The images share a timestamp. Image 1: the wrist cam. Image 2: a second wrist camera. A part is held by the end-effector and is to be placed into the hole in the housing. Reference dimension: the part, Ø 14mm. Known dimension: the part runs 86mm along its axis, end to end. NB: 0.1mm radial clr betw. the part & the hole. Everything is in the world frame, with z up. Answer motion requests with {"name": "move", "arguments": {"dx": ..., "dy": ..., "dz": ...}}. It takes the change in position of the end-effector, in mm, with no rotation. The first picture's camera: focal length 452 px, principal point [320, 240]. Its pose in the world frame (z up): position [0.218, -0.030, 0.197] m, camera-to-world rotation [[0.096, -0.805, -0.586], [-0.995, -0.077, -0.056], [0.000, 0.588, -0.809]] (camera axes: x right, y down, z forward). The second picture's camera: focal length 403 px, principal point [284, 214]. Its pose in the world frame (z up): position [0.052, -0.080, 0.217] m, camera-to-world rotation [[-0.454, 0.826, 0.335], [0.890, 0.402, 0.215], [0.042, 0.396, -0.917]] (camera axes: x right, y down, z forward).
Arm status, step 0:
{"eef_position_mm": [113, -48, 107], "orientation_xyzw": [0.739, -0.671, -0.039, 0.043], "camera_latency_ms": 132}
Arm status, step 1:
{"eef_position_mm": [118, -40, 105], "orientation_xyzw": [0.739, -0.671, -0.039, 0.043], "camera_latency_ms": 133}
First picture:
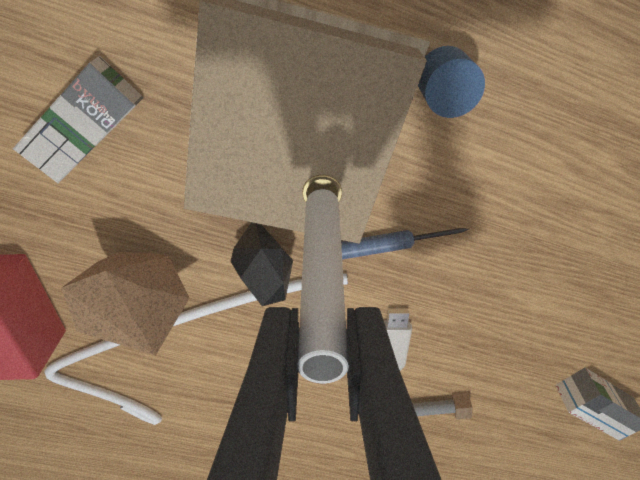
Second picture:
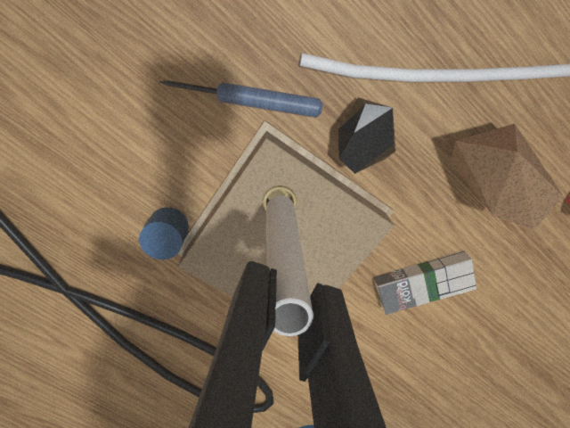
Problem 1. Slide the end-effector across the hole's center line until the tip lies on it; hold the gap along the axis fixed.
{"name": "move", "arguments": {"dx": 0, "dy": 0, "dz": 0}}
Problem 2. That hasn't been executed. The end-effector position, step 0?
[113, -48, 107]
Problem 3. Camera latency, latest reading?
133 ms
